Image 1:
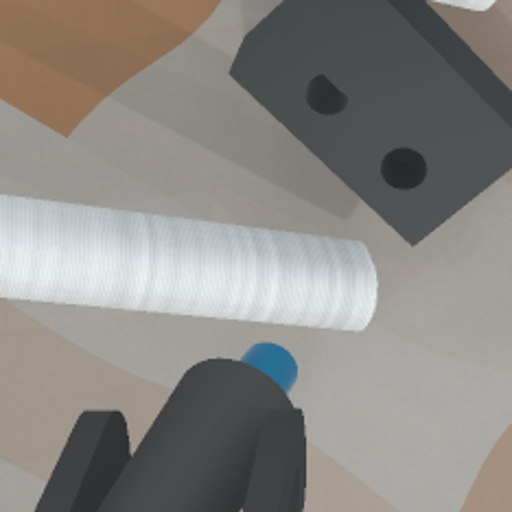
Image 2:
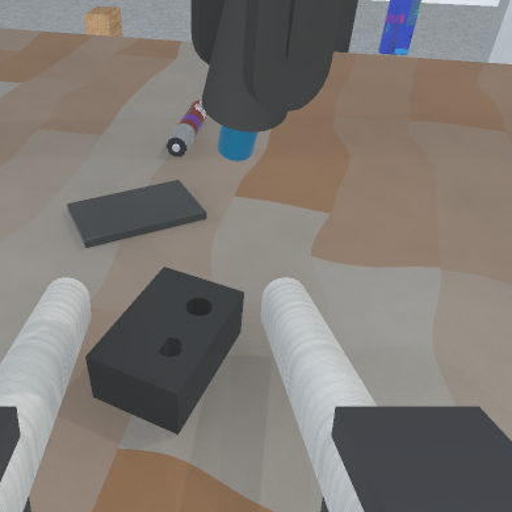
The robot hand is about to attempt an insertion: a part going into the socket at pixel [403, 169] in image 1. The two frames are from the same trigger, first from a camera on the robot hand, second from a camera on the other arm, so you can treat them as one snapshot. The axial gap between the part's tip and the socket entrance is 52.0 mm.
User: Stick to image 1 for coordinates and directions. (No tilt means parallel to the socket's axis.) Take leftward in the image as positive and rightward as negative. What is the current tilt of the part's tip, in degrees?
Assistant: -16°
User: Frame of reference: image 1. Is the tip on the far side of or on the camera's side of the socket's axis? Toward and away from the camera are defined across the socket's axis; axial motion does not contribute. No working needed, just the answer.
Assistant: far side
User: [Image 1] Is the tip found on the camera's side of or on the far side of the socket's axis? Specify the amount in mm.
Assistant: 3.6 mm to the far side
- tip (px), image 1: (272, 365)
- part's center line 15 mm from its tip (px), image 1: (218, 439)
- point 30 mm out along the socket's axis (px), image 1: (394, 265)
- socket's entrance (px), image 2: (199, 306)
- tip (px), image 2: (235, 149)
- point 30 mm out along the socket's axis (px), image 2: (201, 212)
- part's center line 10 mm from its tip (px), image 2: (244, 103)
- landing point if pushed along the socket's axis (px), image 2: (223, 339)
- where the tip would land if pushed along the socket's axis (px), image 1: (316, 174)
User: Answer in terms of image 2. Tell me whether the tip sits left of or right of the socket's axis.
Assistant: right
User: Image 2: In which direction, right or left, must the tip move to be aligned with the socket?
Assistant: left
